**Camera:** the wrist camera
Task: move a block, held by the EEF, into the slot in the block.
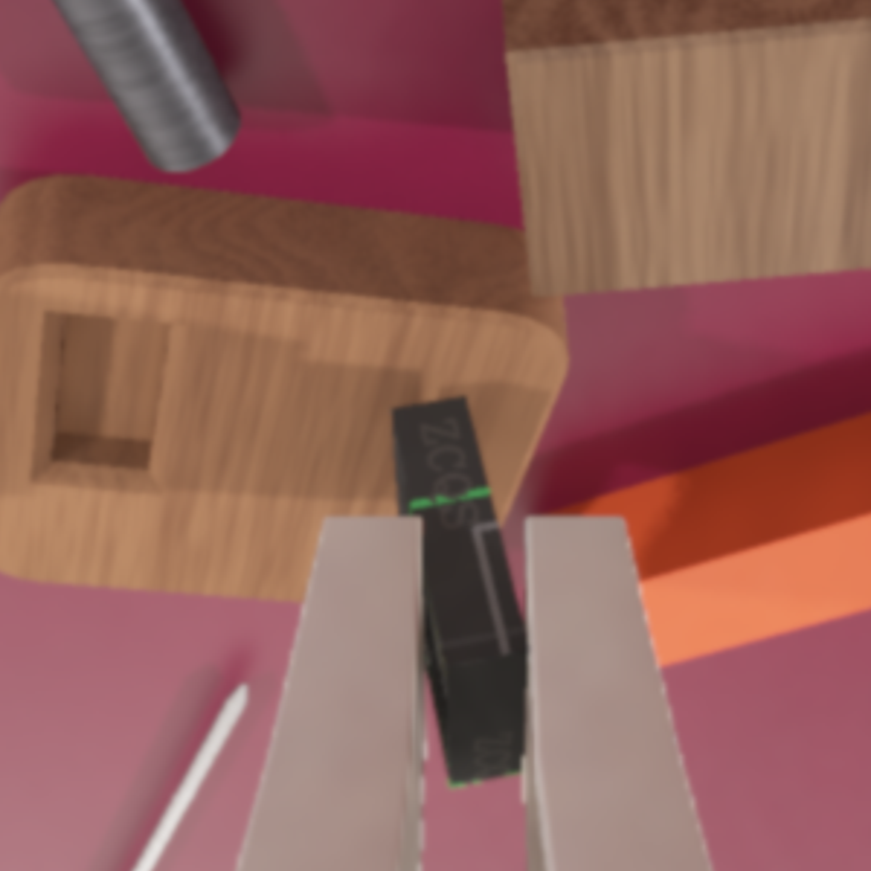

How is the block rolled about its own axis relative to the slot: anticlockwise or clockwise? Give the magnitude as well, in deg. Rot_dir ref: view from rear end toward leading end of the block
anticlockwise, 13°
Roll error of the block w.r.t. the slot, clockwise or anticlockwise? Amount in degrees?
anticlockwise, 13°
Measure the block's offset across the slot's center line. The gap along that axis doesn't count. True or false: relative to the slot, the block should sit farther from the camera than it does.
False
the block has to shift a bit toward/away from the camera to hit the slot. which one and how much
toward, 3.1 mm
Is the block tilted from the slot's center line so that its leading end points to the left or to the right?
left
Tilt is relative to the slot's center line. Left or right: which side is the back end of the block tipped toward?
Right
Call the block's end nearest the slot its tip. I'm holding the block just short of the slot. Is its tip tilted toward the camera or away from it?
Away from the camera.
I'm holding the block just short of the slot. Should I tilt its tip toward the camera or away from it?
Toward the camera.
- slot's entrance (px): [106, 408]
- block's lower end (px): [430, 468]
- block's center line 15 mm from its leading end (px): [466, 623]
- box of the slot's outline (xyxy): [48, 323, 171, 484]
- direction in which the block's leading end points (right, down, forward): [-0.21, -0.66, 0.73]
